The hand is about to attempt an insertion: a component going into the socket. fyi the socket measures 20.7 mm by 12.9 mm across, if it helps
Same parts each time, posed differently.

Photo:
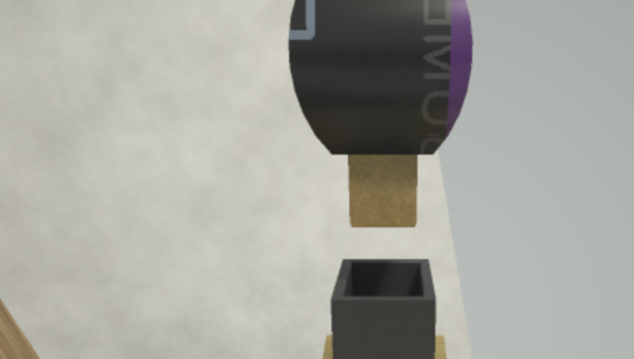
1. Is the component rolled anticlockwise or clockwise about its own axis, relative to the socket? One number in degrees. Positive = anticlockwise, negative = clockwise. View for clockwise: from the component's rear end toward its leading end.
0
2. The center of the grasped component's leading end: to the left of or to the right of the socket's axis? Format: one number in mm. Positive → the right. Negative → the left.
0.0
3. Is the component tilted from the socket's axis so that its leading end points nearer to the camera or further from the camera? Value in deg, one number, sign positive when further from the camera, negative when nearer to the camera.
0
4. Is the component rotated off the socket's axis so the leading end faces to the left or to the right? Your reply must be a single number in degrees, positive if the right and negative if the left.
0
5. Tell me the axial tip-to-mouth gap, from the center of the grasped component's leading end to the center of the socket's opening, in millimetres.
10.7

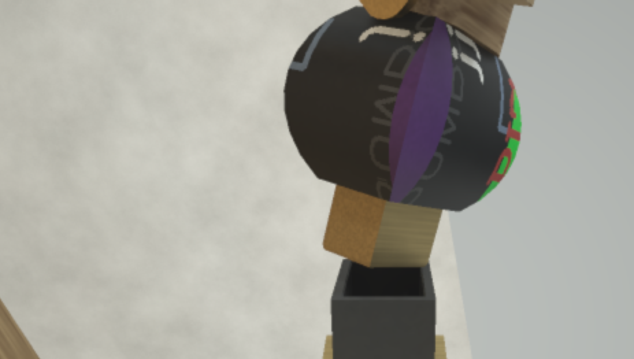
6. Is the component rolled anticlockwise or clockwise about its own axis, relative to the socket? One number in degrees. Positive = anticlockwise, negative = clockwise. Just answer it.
-35
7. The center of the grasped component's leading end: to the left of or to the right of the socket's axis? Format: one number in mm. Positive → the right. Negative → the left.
-1.4
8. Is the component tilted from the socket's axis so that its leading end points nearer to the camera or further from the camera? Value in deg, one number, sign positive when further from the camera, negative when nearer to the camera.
-5
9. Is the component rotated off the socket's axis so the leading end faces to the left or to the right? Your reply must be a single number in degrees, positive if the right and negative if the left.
-15
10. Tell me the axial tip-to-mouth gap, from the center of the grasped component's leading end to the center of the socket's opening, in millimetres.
2.8

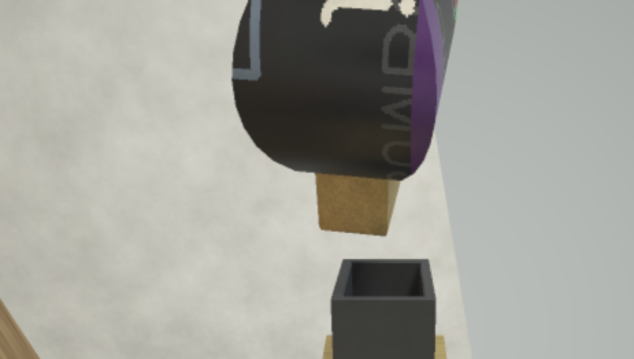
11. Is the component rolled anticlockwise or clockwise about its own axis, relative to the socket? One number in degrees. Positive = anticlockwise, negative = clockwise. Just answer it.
-8
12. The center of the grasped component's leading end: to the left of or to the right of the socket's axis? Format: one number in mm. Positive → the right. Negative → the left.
-3.4
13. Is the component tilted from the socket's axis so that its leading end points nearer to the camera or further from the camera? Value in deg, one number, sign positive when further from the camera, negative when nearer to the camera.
22
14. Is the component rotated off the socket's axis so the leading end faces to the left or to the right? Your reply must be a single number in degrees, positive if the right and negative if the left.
-1
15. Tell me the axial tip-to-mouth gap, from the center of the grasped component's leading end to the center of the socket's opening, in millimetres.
13.5

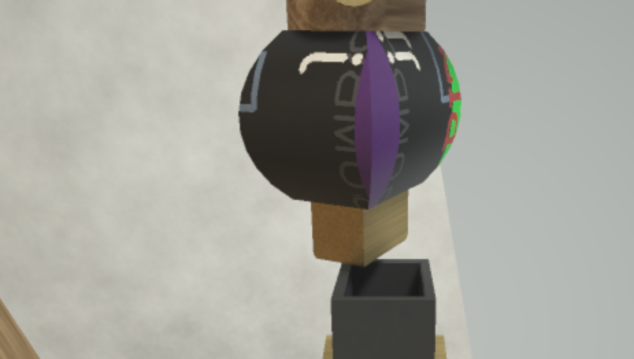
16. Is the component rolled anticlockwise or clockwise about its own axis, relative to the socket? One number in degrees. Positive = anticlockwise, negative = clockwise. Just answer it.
-26
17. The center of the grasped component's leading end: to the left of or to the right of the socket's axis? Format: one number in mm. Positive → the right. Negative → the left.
-3.9
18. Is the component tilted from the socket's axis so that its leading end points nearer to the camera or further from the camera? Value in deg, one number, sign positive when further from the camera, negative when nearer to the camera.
4
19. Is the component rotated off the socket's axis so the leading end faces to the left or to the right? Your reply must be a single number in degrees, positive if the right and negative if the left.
0
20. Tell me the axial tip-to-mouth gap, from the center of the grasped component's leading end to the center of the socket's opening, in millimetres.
2.3

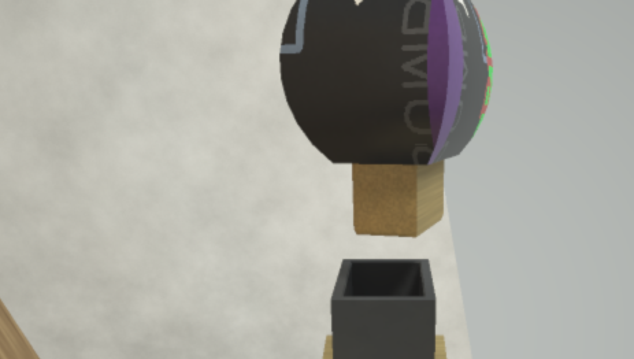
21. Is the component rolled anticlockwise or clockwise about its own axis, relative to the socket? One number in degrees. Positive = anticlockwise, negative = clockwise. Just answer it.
-17
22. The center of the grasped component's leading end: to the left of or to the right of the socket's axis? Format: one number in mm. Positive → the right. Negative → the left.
2.9
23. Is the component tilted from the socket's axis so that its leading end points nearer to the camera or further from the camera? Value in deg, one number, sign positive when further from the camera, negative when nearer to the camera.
-2
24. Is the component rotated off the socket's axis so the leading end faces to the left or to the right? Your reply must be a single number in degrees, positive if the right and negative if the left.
0
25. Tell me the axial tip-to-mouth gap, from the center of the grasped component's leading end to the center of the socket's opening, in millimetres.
8.9

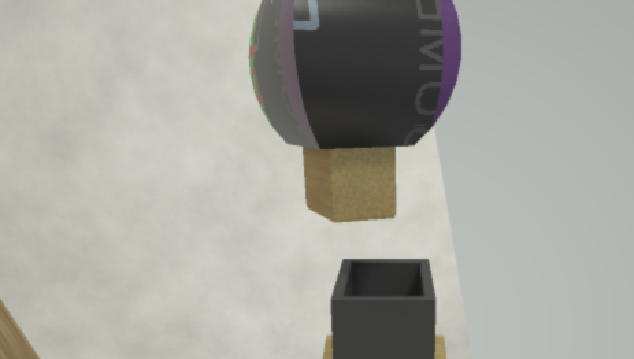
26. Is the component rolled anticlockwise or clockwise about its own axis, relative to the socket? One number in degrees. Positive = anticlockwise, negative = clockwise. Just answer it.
21
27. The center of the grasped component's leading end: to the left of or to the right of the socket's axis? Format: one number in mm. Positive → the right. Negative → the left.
-6.0
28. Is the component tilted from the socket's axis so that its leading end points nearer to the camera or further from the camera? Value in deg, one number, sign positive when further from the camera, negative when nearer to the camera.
-3
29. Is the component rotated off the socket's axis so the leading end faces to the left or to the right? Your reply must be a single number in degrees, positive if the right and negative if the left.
1
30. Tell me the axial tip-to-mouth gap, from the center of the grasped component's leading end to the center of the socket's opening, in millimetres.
10.9
